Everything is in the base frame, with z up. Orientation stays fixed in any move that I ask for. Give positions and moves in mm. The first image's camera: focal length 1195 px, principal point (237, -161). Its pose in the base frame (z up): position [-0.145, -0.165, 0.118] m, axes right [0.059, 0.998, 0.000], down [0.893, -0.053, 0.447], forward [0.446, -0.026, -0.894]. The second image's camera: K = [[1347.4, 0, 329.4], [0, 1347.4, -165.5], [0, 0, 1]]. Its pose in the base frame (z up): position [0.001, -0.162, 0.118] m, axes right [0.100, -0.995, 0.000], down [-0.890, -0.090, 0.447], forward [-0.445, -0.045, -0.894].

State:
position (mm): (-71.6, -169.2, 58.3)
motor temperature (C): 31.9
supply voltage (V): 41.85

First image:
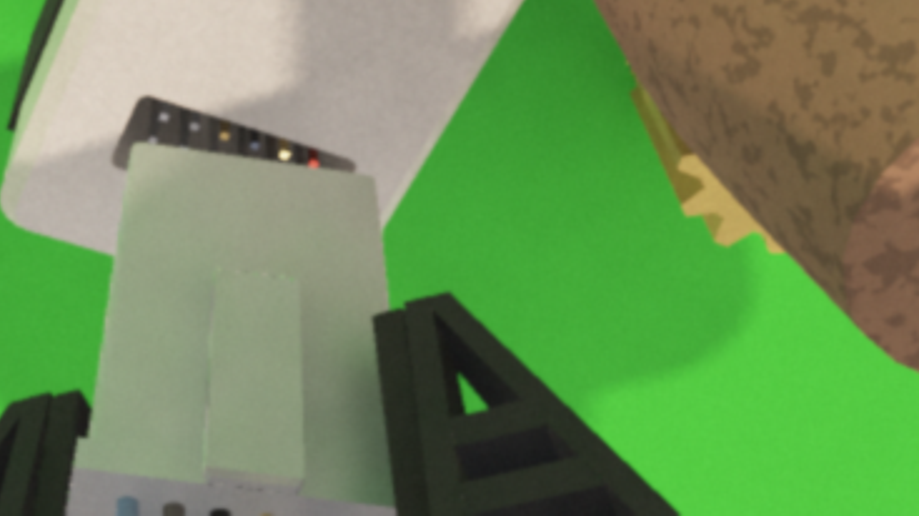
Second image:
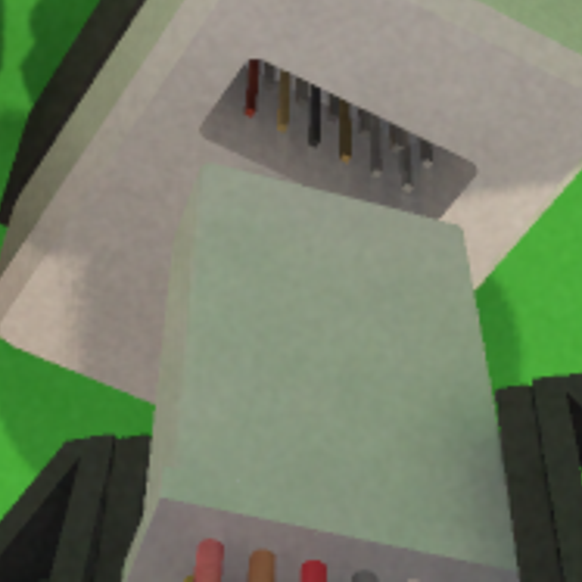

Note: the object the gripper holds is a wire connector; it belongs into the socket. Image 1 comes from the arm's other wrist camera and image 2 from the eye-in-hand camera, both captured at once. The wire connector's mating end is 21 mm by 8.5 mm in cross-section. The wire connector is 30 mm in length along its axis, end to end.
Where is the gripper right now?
(-71.6, -169.2, 58.3)
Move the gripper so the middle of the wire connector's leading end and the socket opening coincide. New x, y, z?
(-68.9, -170.6, 51.6)
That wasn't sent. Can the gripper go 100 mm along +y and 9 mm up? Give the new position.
(-71.6, -69.2, 67.3)
